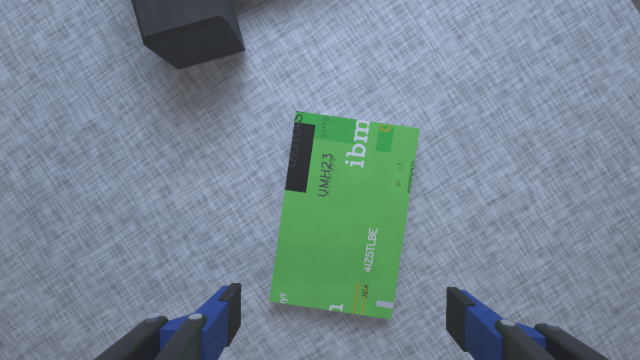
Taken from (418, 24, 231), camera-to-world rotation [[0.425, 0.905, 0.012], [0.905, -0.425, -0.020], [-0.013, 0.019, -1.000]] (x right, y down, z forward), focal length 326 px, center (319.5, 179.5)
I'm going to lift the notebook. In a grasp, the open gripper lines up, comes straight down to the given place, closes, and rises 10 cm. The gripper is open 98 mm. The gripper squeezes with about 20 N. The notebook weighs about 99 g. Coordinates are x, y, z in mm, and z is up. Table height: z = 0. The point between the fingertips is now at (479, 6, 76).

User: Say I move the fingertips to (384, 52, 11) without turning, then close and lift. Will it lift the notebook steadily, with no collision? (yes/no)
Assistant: no

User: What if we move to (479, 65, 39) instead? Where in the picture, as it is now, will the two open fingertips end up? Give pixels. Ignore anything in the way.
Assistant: (347, 237) and (513, 240)

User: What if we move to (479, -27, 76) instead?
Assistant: (180, 332) and (383, 336)

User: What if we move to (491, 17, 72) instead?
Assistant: (275, 313) and (474, 316)

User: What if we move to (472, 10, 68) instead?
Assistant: (246, 282) and (441, 286)

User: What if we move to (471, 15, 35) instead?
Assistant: (266, 259) and (428, 262)

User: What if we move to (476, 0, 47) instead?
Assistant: (243, 283) and (415, 286)

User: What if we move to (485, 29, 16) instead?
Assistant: (299, 262) and (447, 264)

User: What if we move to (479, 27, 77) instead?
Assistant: (280, 286) and (487, 290)
